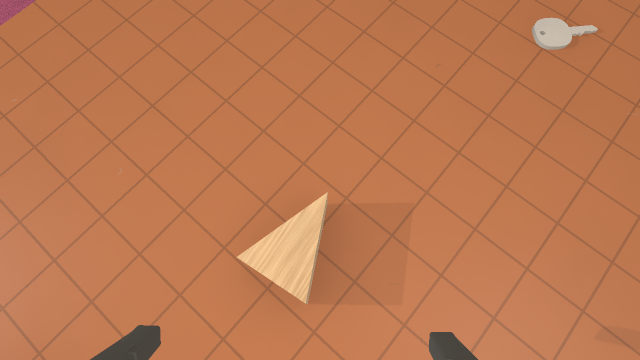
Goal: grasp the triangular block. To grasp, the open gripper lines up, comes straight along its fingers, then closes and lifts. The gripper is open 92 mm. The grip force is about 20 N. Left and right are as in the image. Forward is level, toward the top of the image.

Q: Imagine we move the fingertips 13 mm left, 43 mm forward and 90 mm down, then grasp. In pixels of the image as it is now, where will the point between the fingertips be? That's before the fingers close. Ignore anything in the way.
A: [285, 250]

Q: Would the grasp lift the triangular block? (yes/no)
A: yes

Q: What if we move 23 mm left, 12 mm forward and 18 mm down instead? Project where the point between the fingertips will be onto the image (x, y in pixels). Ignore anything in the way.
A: [242, 302]
